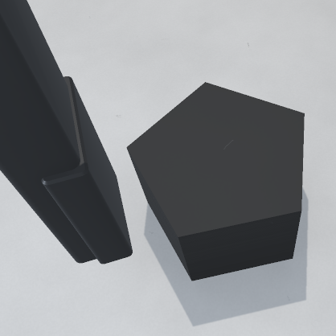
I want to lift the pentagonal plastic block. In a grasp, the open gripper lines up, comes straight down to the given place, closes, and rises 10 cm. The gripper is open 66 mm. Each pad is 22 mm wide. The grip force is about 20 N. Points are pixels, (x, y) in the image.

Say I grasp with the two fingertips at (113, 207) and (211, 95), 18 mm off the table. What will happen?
It's held firmly, and lifts cleanly.
